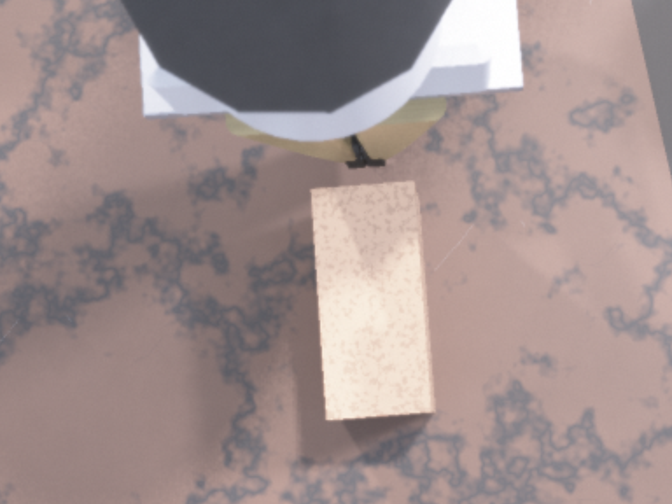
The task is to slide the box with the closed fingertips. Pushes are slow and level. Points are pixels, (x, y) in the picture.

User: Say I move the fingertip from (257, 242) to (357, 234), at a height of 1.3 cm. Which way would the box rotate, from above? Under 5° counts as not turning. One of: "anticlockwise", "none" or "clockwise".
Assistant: clockwise
